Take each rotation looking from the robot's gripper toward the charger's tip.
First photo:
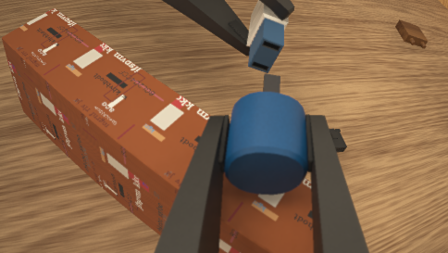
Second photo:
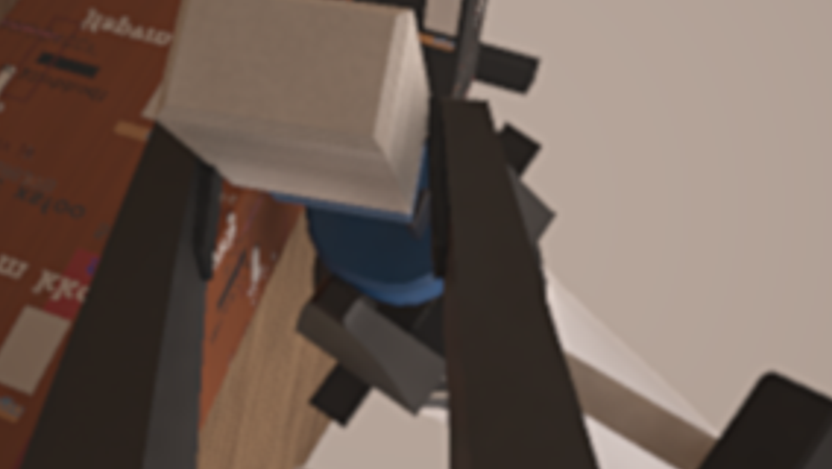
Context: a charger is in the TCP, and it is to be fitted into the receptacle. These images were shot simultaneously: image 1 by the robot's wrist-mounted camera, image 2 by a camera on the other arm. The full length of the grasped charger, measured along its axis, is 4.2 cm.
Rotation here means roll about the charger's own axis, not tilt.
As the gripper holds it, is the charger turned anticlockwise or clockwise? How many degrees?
clockwise, 12 degrees
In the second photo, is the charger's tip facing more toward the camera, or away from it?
toward
